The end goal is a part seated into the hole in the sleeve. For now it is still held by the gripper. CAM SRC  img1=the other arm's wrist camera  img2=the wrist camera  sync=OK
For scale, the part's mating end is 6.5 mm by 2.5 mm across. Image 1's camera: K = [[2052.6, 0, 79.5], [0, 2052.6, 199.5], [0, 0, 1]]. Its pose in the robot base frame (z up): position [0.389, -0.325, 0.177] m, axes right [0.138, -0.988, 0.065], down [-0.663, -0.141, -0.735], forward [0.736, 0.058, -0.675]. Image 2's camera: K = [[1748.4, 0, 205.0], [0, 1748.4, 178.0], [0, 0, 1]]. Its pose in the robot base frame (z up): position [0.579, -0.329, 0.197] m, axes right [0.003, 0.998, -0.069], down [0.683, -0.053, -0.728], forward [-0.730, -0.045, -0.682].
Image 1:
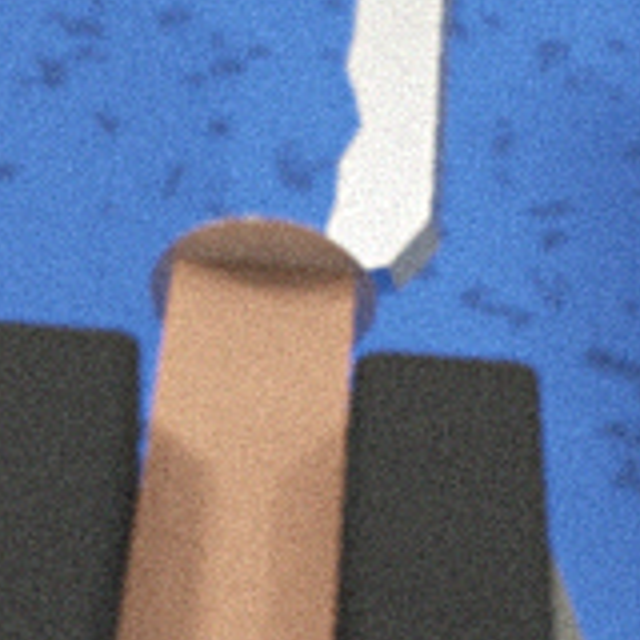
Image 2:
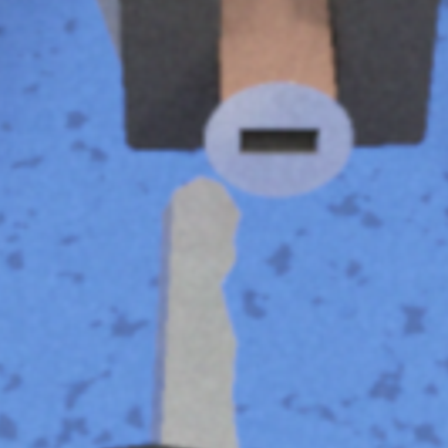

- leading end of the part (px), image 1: (376, 280)
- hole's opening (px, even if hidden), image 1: (262, 298)
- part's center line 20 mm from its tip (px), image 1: (394, 51)
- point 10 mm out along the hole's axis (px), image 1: (275, 173)
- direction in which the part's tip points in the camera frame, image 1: [-0.16, 0.70, -0.70]
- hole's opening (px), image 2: (278, 141)
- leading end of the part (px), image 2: (205, 190)
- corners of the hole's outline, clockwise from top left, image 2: (238, 128), (319, 128), (318, 153), (238, 153)
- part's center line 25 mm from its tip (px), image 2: (199, 415)
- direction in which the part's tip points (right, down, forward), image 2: [0.02, -0.65, 0.76]
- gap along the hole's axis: 4 mm
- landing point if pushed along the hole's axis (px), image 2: (205, 158)
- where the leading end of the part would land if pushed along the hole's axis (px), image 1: (373, 334)
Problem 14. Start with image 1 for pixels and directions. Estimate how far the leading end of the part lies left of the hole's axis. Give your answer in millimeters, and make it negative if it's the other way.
-6
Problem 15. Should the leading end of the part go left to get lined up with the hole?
yes
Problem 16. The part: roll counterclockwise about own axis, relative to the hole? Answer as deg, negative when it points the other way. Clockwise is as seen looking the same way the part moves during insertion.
-23
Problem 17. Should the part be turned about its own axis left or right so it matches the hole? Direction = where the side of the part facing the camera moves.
right
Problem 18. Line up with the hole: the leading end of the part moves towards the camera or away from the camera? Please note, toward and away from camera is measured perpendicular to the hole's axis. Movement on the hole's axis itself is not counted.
towards
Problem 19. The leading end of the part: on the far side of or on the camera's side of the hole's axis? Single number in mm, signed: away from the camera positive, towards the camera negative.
+2
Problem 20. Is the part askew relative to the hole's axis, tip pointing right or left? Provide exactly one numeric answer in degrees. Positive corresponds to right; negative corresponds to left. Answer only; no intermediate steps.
-1
